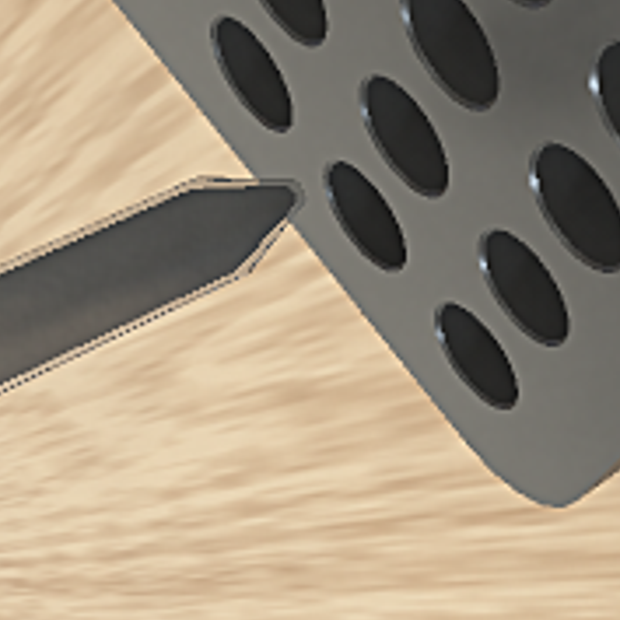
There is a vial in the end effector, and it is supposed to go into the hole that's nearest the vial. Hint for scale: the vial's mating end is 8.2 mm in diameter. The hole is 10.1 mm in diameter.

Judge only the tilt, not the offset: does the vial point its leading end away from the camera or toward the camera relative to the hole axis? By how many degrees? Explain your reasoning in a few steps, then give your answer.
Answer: If it were straight, the vial would be seen about 67° from end-on
It's seen about 62° from end-on
Its rear end leans 67 - 62 = 5° toward the camera, so its leading end points away from the camera
=> away, 5 deg

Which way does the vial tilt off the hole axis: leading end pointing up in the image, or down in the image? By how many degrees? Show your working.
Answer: Leading end at (297, 191)
20 mm back along its center line: (78, 293)
If it were straight, that would be at (81, 313)
The difference has a component of 19.6 px up in the image
At about 14.17 px/mm, that's 19.6 / 14.17 = 1.4 mm
Its rear end leans asin(1.4 / 20) = 4° that way, so its leading end points down in the image
=> down, 4 deg

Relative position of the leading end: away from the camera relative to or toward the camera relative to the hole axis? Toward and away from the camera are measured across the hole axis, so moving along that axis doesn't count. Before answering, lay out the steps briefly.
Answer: Leading end at (297, 191), hole at (403, 137)
Gap along the axis ≈ 8.5 mm
Pushed straight in, it lands at (381, 143)
Its miss has a component of 22.2 px away from the camera
Scale that way ≈ 5.39 px/mm
Offset = 22.2 / 5.39 = 4.1 mm
=> away
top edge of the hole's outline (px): (368, 80)
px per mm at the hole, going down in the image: 13.1
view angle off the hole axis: 64 deg
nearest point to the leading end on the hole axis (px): (318, 185)
